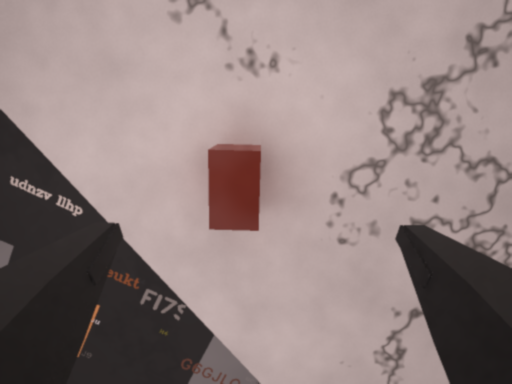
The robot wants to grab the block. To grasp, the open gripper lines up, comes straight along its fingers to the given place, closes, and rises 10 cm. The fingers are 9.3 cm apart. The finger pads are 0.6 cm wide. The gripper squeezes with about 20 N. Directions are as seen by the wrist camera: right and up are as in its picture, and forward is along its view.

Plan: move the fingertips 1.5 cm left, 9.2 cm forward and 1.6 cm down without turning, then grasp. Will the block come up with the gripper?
No.
